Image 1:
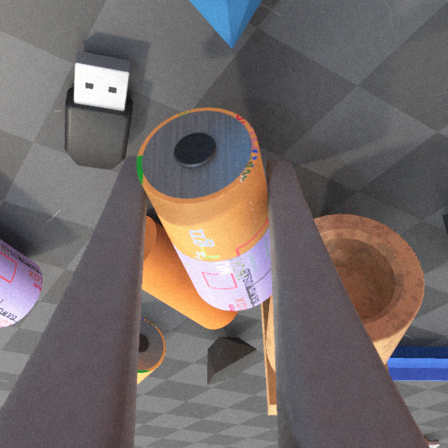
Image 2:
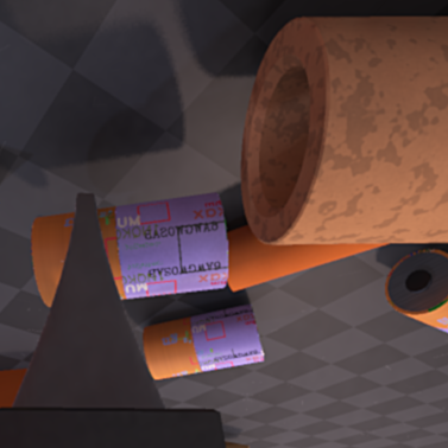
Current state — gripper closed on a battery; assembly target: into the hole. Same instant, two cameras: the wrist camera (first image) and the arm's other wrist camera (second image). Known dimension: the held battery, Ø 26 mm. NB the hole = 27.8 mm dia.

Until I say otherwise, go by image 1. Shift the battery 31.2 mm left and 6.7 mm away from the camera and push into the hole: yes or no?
No. That move goes the wrong way. Tilt the battery's tail end 9.5° right and 2.4° away from the camera, pivoting on its tip. Shift the battery 31.2 mm right and 6.7 mm away from the camera. Then push it straight in.

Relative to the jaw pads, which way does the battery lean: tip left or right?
right
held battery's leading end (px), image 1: (237,269)
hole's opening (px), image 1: (348,274)
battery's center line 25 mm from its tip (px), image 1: (220,220)
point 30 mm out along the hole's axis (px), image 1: (369,213)
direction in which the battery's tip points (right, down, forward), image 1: [0.19, 0.48, 0.86]
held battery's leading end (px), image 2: (220,240)
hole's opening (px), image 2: (273,141)
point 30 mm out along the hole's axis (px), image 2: (132,142)
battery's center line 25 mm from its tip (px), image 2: (129,252)
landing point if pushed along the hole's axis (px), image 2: (233,240)
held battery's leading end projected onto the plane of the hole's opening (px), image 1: (237,276)

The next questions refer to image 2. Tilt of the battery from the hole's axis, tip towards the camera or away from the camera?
towards

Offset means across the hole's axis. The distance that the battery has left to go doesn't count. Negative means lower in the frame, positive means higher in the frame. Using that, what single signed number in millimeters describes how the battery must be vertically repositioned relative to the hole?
+22.8 mm

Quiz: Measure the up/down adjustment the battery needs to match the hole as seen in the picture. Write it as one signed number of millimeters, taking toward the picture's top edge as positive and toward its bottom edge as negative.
+22.8 mm

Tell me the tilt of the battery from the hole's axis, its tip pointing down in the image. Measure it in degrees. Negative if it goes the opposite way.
-7.2

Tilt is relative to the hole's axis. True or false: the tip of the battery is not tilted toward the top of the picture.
False
